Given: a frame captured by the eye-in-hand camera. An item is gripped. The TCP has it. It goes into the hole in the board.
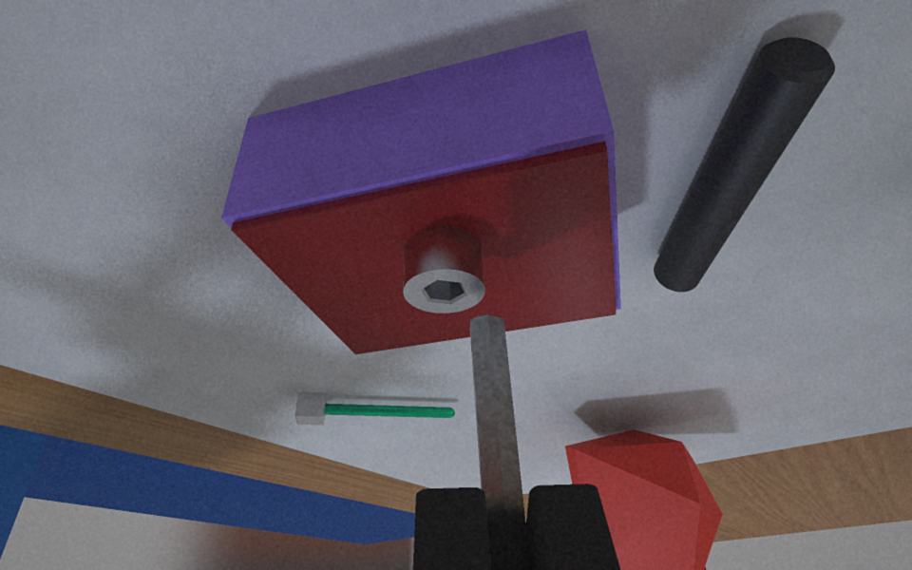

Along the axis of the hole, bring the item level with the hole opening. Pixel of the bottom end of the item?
(485, 303)

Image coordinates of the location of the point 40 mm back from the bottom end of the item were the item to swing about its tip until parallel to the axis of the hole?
(501, 548)

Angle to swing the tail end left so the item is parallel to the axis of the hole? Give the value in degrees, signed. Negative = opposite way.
1

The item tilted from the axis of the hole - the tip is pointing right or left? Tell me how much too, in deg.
left, 1°

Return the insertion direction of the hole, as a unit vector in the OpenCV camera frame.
[-0.03, -0.84, 0.55]

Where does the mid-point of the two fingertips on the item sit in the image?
(505, 518)

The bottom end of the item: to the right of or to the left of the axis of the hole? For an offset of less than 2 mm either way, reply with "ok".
right

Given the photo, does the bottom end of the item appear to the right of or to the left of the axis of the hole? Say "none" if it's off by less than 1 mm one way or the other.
right

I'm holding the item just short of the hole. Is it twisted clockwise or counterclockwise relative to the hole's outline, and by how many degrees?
Clockwise, 15 degrees.

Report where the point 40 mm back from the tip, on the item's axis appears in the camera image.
(506, 548)

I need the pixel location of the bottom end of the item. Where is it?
(486, 321)

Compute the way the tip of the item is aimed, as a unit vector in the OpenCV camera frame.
[-0.05, -0.85, 0.52]

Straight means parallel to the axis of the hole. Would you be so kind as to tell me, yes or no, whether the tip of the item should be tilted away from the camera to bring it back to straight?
Yes

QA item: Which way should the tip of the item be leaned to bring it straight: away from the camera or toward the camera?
The tip should be leaned 2° away from the camera.

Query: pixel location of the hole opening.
(444, 292)

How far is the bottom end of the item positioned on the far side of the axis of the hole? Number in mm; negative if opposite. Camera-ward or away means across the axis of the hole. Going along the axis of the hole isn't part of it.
4.6

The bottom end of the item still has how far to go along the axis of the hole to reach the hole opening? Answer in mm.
4.2 mm
